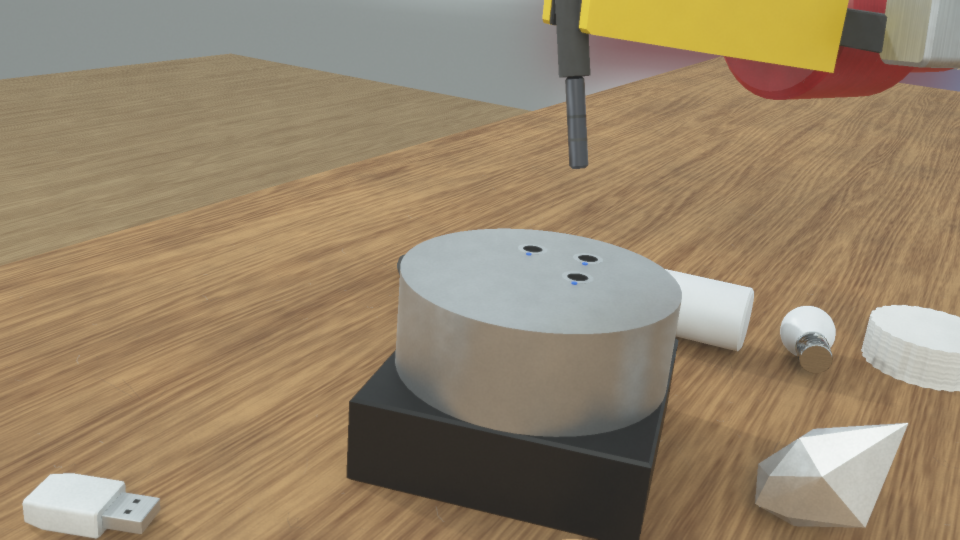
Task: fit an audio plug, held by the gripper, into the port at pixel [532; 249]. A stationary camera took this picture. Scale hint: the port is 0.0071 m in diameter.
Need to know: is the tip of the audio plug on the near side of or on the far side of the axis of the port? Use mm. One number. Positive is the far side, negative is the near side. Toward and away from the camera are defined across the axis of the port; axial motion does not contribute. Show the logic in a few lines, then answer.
Tip at [578, 168], port at [532, 249]
Gap along the axis ≈ 35.1 mm
Pushed straight in, it lands at [566, 267]
Its miss has a component of 14.1 px to the near side
Scale that way ≈ 0.96 px/mm
Offset = 14.1 / 0.96 = 14.7 mm
So: -14.7

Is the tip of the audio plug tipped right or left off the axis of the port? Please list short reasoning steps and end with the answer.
Tip at [578, 168]
50 mm back along its center line: [571, 13]
If it were straight, that would be at [597, 13]
The difference has a component of 25.8 px left
At about 3.15 px/mm, that's 25.8 / 3.15 = 8.2 mm
Its rear end leans asin(8.2 / 50) = 9° that way, so its tip points right
So: Right

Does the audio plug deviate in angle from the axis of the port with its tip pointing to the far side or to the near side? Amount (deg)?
11° to the near side

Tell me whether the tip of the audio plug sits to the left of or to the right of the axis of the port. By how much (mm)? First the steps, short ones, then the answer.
Tip at [578, 168], port at [532, 249]
Gap along the axis ≈ 35.1 mm
Pushed straight in, it lands at [566, 267]
Its miss has a component of 35.9 px right
Scale that way ≈ 2.85 px/mm
Offset = 35.9 / 2.85 = 12.6 mm
So: 12.6 mm right
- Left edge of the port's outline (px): [522, 247]
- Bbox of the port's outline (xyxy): [523, 245, 542, 252]
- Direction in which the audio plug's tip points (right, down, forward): [0.06, 0.99, 0.15]
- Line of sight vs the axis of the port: 71°
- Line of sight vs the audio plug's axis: 87°
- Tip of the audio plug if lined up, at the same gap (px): [543, 154]
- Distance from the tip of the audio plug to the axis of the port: 19.4 mm
